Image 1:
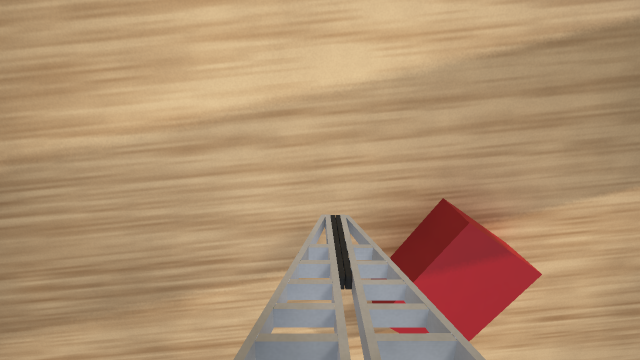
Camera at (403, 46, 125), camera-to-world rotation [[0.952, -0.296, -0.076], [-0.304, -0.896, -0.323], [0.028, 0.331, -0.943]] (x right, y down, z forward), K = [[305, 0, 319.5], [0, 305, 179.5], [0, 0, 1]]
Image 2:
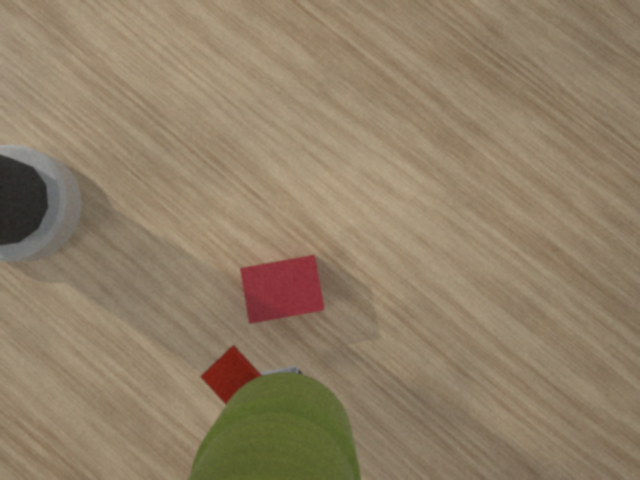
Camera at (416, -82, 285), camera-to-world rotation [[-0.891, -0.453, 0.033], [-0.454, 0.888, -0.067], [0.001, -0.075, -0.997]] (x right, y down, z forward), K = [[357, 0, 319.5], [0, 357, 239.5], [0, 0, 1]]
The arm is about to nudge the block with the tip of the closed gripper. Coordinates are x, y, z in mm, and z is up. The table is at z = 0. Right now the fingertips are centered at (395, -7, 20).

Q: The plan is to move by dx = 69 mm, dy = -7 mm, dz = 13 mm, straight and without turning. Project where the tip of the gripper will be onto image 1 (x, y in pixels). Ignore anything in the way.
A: (542, 196)

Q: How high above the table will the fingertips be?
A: 33 mm

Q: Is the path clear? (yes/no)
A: yes
